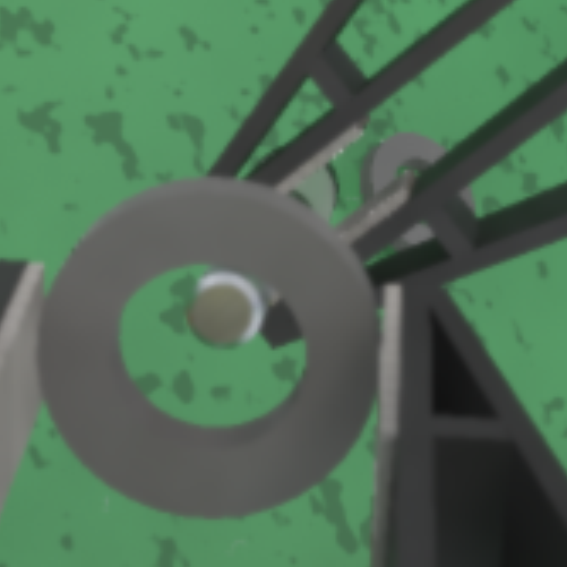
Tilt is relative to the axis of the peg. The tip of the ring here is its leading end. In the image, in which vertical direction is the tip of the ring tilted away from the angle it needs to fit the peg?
Up
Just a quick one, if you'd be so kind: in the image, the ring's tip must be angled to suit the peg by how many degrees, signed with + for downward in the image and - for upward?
+9°
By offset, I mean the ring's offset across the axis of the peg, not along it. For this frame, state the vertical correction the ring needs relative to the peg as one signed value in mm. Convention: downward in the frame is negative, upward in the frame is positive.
+1.1 mm
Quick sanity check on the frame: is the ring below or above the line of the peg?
Below
